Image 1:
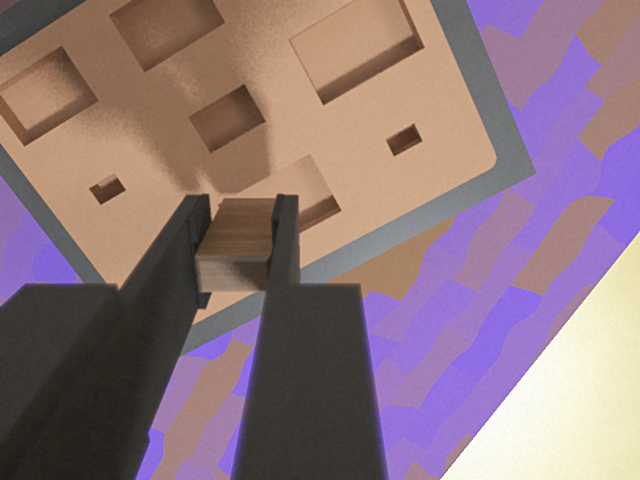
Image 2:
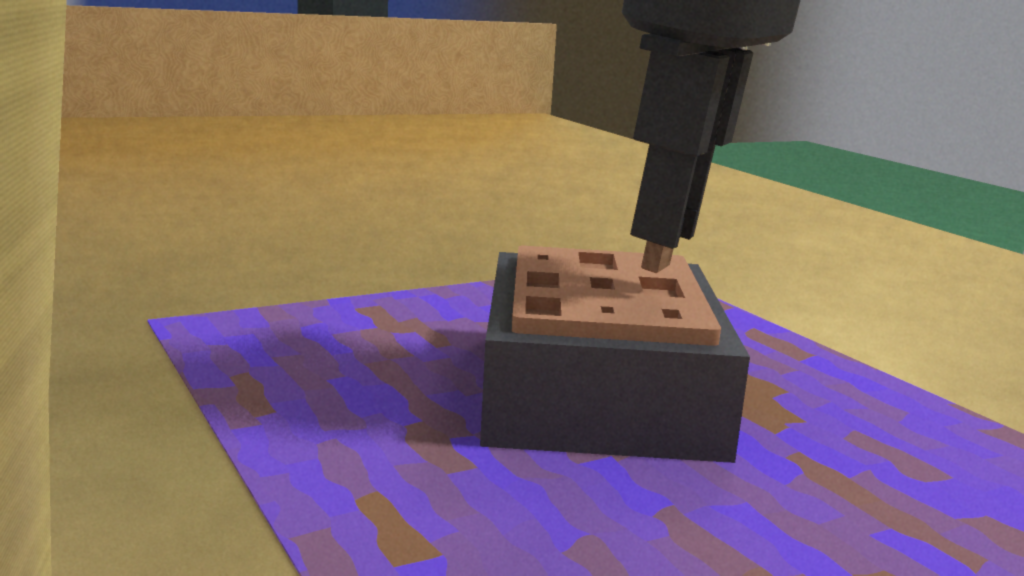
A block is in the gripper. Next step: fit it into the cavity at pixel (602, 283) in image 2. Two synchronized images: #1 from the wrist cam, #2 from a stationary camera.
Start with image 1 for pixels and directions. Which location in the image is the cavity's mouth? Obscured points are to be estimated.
(227, 119)

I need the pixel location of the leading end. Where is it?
(254, 212)

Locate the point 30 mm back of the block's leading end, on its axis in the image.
(238, 262)

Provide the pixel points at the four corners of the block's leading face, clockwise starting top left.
(228, 200), (279, 200), (280, 223), (230, 223)

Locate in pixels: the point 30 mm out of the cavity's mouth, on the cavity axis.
(206, 130)

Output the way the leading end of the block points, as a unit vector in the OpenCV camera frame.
[0.00, -0.43, 0.90]

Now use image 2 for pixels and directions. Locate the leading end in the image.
(655, 267)

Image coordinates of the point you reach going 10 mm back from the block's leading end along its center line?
(659, 249)

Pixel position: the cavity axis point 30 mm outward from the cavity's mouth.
(607, 226)

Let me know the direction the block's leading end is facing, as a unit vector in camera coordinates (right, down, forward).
[-0.15, 0.91, 0.38]

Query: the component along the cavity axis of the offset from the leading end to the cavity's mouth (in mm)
11.3 mm

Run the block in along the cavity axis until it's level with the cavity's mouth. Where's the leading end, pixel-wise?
(652, 289)

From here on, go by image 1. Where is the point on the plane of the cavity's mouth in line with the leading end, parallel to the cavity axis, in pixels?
(258, 202)

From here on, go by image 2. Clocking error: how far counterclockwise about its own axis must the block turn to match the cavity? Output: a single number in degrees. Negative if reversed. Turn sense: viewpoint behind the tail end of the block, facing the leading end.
29

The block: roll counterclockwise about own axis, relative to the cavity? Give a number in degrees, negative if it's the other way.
-29

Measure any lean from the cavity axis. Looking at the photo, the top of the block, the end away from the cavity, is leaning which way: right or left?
right

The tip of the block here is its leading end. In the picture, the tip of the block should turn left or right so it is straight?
right

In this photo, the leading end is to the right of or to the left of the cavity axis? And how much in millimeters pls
right, 25.9 mm

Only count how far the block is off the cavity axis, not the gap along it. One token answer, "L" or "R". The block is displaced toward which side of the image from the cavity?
R

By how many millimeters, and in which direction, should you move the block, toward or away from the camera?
2.0 mm away from the camera

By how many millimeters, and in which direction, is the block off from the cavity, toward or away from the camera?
2.0 mm toward the camera

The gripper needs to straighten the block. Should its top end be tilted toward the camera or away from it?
away

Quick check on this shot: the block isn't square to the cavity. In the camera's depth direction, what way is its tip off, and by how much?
Away from the camera, 4°
